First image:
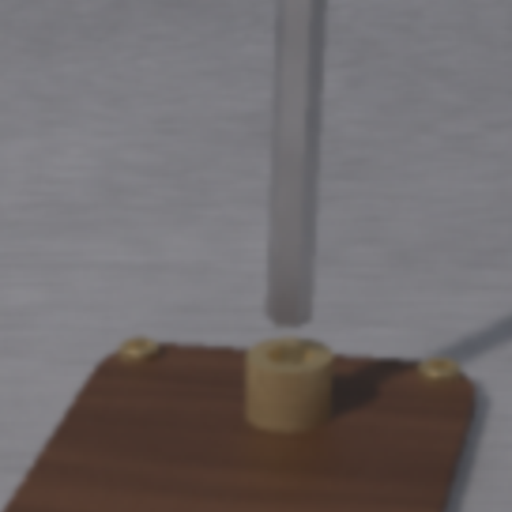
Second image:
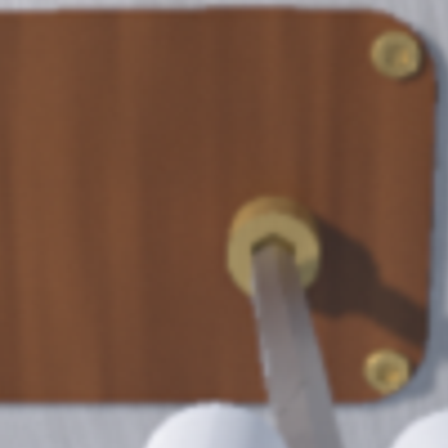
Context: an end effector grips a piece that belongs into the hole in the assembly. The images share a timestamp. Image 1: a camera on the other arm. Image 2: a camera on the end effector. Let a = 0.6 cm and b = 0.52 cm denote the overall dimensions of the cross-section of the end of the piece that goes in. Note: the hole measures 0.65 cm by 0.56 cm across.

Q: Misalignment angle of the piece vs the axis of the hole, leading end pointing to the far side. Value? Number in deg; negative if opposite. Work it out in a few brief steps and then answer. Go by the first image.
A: Leading end at [288, 320]
30 mm back along its center line: [298, 75]
If it were straight, that would be at [294, 80]
The difference has a component of 5.6 px to the far side
At about 2.55 px/mm, that's 5.6 / 2.55 = 2.2 mm
Its tail end leans asin(2.2 / 30) = 4° that way, so its leading end points to the near side
=> -4

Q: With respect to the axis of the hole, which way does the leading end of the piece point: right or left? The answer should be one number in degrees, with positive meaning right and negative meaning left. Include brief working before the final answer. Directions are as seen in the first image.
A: Leading end at [288, 320]
30 mm back along its center line: [298, 75]
If it were straight, that would be at [294, 80]
The difference has a component of 4.1 px right
At about 8.46 px/mm, that's 4.1 / 8.46 = 0.5 mm
Its tail end leans asin(0.5 / 30) = 1° that way, so its leading end points left
=> -1
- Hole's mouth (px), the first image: [289, 354]
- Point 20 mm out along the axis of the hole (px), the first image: [293, 201]
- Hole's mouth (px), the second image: [273, 257]
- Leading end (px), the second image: [272, 267]
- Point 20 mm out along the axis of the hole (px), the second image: [271, 311]
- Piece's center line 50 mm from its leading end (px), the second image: [307, 440]
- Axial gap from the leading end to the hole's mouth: 4.6 mm
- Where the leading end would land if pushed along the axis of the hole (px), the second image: [272, 255]
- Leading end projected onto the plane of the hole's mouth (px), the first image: [288, 354]
